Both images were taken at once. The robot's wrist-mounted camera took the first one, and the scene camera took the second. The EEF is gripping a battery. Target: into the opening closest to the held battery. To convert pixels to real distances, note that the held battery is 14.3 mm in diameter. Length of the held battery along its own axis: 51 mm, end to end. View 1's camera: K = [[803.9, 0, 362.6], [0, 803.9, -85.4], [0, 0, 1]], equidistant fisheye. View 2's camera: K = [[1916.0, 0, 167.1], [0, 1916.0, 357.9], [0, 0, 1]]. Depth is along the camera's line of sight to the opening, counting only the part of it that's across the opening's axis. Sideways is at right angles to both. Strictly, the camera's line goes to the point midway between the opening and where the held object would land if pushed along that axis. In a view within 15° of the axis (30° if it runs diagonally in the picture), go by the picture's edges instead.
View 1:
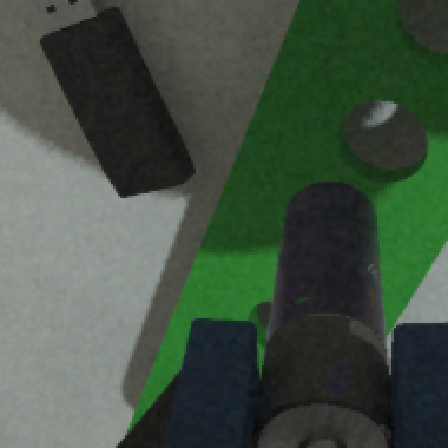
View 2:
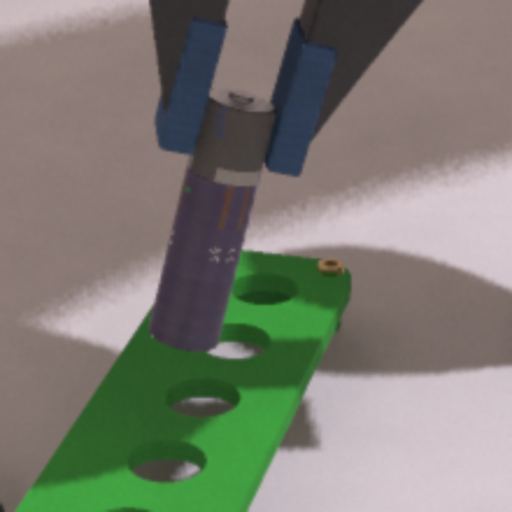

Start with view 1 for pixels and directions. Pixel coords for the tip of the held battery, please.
[330, 220]
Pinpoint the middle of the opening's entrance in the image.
[382, 142]
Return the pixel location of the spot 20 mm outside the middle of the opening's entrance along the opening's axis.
[354, 204]
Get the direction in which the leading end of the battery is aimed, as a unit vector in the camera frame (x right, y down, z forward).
[-0.02, -0.12, 0.99]
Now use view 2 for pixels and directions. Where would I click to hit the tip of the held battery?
[182, 337]
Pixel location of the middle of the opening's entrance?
[202, 397]
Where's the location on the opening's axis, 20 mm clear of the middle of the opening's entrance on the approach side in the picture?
[201, 312]
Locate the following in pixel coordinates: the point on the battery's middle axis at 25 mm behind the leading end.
[211, 221]
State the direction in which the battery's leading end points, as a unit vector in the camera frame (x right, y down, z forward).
[-0.22, 0.90, 0.39]
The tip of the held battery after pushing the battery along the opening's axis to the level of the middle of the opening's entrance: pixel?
[183, 412]
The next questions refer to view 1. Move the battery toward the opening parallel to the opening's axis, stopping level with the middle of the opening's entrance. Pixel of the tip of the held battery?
[356, 167]
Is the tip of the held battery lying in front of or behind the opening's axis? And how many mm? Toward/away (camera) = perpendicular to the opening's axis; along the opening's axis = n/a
7 mm behind
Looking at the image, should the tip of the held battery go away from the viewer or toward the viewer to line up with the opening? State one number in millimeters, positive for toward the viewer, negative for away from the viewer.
7
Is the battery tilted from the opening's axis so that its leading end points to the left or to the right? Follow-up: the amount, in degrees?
11 degrees left
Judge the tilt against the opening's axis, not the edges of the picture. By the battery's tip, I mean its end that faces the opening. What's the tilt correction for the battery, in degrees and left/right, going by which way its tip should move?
11° right
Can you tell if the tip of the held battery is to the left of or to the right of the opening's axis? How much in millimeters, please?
2 mm left
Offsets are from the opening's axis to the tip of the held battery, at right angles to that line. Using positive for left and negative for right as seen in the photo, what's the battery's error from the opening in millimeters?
+2 mm
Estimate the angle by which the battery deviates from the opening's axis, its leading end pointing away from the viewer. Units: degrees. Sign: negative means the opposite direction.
10
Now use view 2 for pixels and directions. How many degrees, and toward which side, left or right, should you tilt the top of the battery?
13 degrees, left
